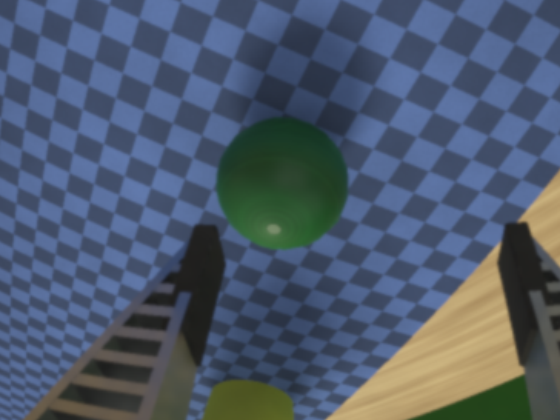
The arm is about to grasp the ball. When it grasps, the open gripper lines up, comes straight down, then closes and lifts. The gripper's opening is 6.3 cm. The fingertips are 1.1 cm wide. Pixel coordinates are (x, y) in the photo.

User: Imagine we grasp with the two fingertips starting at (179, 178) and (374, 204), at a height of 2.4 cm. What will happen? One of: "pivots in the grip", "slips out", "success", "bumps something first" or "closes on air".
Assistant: success
